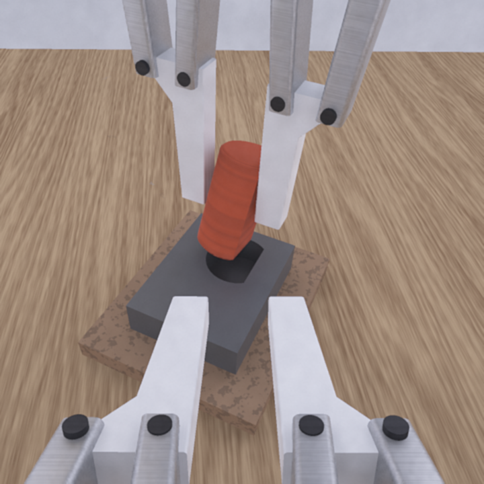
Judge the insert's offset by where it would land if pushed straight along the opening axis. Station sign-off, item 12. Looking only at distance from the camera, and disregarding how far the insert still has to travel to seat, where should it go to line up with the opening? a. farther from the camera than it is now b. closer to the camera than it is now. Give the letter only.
b
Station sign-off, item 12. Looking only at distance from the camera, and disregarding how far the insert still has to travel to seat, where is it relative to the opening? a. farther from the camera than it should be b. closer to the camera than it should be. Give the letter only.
a
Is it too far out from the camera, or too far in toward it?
Too far out from the camera, 4 mm.
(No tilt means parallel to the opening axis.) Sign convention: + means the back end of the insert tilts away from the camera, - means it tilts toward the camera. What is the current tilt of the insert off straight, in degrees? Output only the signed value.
+13
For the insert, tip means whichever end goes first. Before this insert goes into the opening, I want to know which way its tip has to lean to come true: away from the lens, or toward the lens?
Away from the lens
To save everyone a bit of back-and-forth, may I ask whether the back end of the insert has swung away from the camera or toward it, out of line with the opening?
Away
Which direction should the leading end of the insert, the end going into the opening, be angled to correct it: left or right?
right
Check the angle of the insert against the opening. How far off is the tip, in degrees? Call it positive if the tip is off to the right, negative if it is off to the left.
-12°
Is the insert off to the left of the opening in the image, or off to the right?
It's off to the left.
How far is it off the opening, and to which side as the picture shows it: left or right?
5 mm to the left
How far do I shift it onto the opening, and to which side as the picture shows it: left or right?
5 mm to the right
